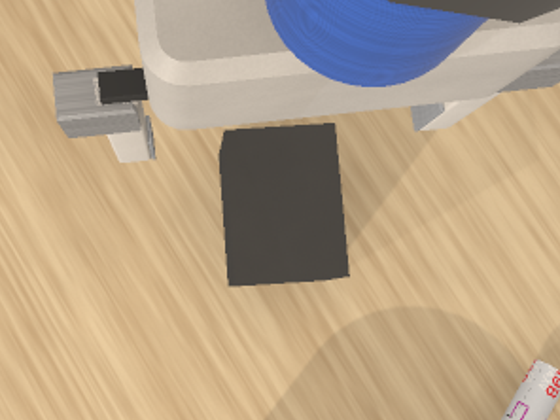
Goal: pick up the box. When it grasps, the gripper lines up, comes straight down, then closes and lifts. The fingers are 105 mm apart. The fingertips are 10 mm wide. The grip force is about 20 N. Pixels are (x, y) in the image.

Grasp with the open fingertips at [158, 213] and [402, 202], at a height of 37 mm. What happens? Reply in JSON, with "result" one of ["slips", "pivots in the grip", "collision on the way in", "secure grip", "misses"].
{"result": "secure grip"}
